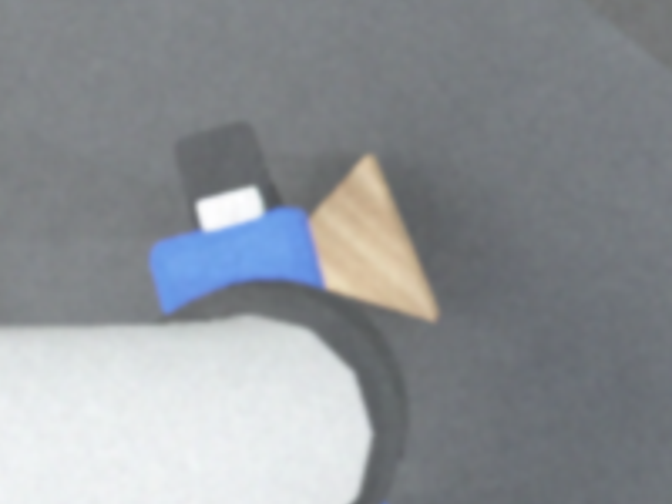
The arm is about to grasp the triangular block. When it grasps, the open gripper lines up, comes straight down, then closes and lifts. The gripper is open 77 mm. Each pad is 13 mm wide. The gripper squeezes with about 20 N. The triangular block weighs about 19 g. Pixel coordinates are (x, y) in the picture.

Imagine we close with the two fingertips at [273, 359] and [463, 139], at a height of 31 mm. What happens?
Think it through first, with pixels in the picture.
Way in: clear.
The fingers overlap it by 7 mm from their tips.
Width at the pads: 28 mm
Once gripped, the pads press on it about 25° from head-on.
Weight: about 19 g
Center of mass: [359, 246], 2 mm horizontally from the middle of where it's gripped
The pads can hold that.
Answer: It's held firmly, and lifts cleanly.
